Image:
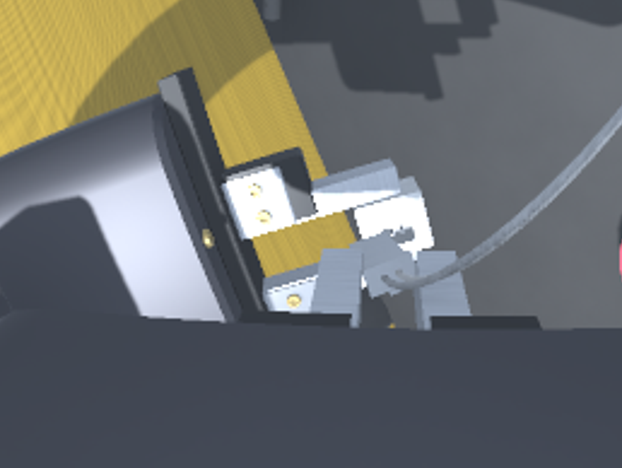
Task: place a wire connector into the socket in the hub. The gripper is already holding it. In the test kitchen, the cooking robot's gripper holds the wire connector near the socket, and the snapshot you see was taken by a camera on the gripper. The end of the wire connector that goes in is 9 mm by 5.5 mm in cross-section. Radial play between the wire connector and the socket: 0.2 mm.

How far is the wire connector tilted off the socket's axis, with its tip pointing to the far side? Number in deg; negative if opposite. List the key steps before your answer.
If it were straight, the wire connector would be seen about 25° from end-on
It's seen about 19° from end-on
Its back end leans 25 - 19 = 6° to the near side, so its tip points to the far side
Answer: +6

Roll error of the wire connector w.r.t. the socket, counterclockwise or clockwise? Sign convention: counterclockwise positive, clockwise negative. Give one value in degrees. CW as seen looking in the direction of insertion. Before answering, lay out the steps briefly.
Across its tip, its midline runs from (351, 255) to (388, 241)
Matched to the socket, that would run from (351, 254) to (388, 241)
So it's rolled about 1° counterclockwise
Answer: +1

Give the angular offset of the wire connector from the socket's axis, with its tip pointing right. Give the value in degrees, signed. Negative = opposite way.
-9

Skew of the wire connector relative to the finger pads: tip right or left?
left

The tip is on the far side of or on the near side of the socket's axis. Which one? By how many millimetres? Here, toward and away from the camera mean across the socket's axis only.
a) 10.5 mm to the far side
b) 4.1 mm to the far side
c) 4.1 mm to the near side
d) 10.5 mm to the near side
d

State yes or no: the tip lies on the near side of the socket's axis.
yes

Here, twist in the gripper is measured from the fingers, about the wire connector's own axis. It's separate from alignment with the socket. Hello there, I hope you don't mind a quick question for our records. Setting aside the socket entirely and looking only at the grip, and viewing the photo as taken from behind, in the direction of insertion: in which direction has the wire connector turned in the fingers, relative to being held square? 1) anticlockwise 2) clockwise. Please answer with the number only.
1

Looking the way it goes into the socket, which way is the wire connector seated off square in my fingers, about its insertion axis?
Counterclockwise

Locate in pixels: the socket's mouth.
(398, 235)

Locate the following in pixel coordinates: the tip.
(370, 248)

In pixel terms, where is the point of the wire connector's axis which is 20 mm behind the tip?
(390, 274)

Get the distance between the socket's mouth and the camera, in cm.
15.7 cm

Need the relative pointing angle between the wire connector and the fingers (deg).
17 deg

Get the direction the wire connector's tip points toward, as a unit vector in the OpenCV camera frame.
[-0.22, -0.22, 0.95]

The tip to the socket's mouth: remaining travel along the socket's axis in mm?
25.5 mm

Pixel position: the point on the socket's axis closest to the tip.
(412, 277)

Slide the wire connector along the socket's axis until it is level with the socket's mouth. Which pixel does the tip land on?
(361, 209)
